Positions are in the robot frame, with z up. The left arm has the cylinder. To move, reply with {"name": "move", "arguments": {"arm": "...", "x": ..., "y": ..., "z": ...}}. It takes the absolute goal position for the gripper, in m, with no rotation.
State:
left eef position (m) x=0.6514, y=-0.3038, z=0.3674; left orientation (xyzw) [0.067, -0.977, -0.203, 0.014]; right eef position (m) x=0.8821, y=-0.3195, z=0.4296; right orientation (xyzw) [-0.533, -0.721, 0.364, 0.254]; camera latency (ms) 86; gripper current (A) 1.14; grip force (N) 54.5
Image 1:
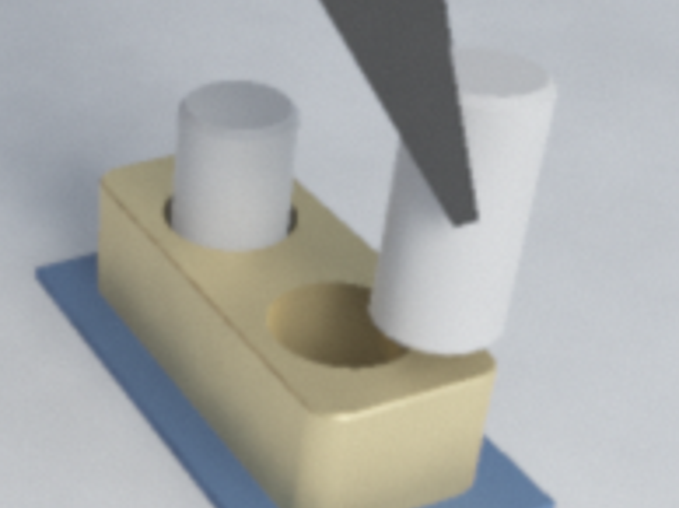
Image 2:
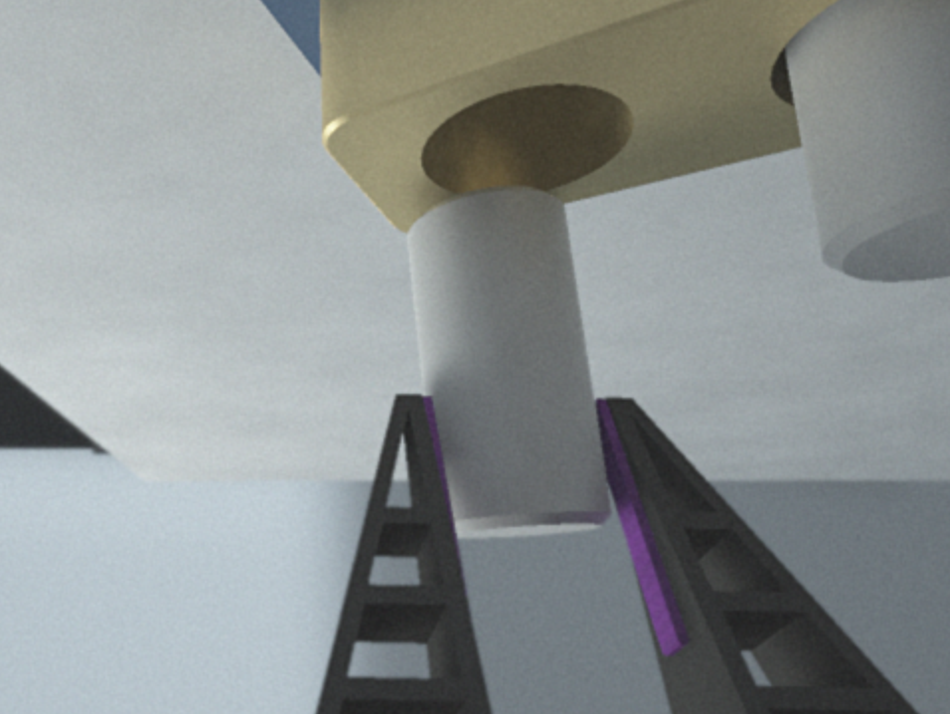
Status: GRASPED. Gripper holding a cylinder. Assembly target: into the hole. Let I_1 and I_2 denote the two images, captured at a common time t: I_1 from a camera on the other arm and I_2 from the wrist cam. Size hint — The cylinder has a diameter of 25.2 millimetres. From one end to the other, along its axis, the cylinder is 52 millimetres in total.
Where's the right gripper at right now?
x=0.8821, y=-0.3195, z=0.4296
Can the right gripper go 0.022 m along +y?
{"name": "move", "arguments": {"arm": "right", "x": 0.8821, "y": -0.2975, "z": 0.4296}}
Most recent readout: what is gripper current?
1.14 A
